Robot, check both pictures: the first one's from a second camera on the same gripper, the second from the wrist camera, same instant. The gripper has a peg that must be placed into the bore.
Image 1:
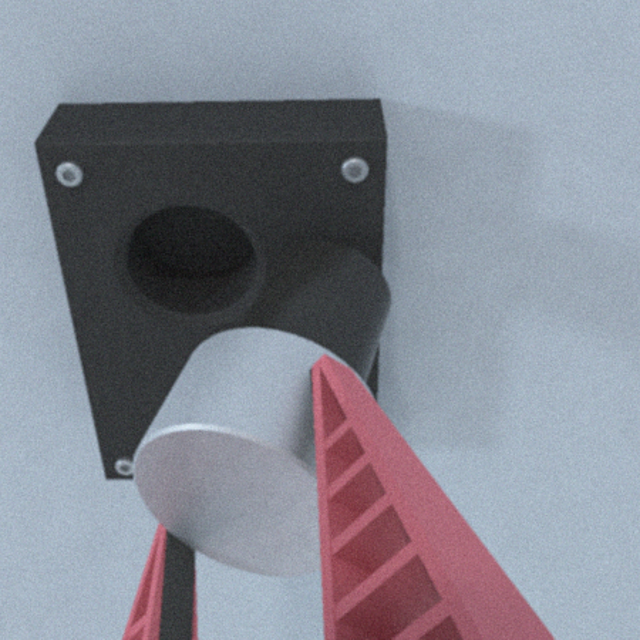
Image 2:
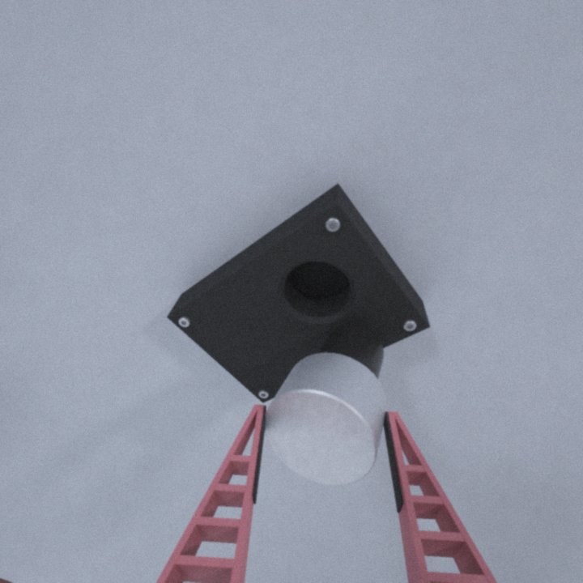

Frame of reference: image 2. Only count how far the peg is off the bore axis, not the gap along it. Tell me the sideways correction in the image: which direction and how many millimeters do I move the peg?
Left, 15 mm

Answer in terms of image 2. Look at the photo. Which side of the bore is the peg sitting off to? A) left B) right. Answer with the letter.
B

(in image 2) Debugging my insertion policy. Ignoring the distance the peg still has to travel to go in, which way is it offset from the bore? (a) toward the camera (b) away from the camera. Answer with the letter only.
b

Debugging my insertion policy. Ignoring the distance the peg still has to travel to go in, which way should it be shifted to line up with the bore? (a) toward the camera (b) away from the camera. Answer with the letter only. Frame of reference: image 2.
a

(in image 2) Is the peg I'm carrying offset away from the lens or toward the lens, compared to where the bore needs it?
It's offset away from the lens.

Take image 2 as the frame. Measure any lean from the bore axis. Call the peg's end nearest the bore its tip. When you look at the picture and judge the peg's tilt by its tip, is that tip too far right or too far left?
The tip is too far right.

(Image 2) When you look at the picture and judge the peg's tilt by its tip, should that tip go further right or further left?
The tip should go further left.

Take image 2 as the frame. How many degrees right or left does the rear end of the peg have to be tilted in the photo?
13° right.

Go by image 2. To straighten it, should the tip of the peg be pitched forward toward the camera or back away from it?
The tip should be pitched forward toward the camera.

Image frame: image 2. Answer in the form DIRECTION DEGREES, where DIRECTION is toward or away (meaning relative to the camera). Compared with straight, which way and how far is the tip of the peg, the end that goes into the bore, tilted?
away 11
